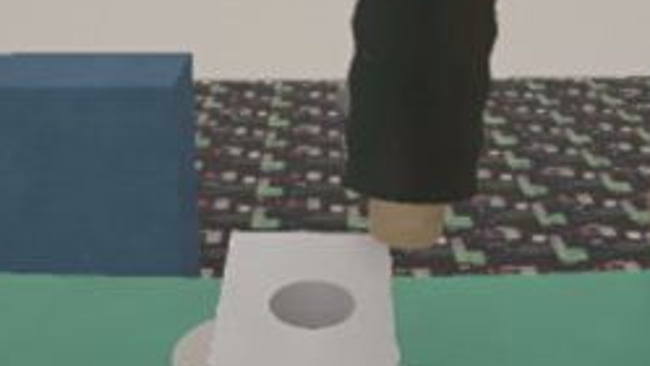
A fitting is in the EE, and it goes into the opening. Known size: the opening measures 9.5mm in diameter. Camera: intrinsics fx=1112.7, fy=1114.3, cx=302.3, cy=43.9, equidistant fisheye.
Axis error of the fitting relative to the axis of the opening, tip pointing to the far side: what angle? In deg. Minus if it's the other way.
-3.3
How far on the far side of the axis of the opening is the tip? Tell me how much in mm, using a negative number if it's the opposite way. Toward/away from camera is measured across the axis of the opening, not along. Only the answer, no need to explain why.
+15
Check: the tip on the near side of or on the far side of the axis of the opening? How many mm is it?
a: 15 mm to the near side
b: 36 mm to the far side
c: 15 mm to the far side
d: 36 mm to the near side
c
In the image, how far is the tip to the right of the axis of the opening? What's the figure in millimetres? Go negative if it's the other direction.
+10
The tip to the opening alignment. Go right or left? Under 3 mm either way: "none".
left
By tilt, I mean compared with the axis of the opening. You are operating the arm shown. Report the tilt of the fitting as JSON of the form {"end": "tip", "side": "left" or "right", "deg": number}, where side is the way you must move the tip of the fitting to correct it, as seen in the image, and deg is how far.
{"end": "tip", "side": "right", "deg": 3.1}
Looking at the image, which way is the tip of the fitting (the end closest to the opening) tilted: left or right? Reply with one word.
left
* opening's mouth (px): [312, 304]
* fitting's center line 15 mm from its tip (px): [416, 115]
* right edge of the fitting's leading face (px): [440, 234]
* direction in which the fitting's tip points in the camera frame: [-0.05, 0.95, 0.30]
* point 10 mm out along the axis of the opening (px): [312, 224]
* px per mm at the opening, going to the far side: 5.1
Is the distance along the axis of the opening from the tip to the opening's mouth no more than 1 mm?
yes
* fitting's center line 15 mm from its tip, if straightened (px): [409, 118]
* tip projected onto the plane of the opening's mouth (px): [404, 237]
